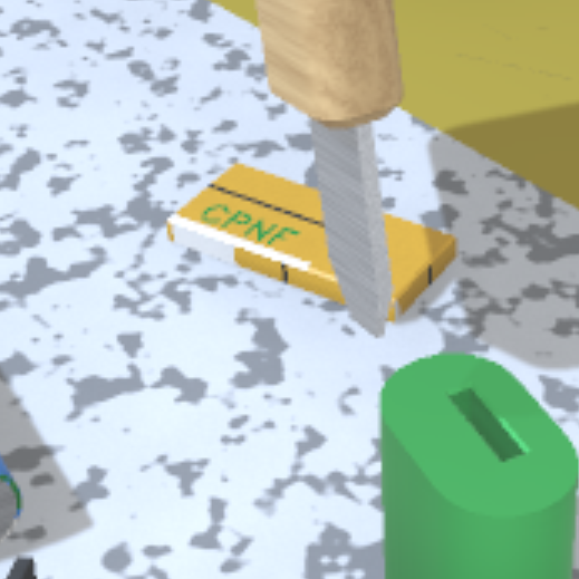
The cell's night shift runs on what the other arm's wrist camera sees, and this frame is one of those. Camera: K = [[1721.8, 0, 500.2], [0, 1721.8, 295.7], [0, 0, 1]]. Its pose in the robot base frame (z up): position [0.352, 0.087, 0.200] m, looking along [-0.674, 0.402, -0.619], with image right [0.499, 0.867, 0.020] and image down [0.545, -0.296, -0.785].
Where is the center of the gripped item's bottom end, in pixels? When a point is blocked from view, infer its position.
(367, 327)
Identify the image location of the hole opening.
(486, 421)
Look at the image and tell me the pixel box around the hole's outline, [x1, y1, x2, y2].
[448, 385, 525, 459]
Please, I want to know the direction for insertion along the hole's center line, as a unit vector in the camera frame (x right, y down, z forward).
[-0.02, 0.78, 0.62]
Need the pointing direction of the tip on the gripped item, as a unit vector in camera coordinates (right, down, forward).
[0.08, 0.89, 0.46]
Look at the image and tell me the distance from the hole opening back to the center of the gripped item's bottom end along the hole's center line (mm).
17.6 mm
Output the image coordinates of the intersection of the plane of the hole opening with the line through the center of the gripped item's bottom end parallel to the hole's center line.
(371, 424)
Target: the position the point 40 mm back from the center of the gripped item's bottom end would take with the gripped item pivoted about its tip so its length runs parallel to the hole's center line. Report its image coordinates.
(357, 67)
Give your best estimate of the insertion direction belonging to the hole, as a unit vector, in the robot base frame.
[0.00, 0.00, -1.00]
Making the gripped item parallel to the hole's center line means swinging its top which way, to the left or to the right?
right
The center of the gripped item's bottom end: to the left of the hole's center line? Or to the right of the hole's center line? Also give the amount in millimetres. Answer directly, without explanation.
left, 16.1 mm
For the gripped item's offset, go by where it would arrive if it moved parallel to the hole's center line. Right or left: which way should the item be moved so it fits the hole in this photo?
right
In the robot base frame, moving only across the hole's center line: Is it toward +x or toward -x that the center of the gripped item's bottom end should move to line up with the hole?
+x
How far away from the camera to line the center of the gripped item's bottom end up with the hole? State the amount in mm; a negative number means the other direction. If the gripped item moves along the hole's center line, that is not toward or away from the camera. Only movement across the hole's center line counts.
+0.5
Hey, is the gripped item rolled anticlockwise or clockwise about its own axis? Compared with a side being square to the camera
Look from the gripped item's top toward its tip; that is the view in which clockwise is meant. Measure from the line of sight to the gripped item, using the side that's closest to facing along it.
anticlockwise
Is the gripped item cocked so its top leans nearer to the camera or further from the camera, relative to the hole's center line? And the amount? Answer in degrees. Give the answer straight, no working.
further, 11°
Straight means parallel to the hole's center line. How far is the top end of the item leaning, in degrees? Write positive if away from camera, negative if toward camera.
+11°
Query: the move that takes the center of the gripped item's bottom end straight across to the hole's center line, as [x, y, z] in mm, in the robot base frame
[7.1, 14.5, 0.0]
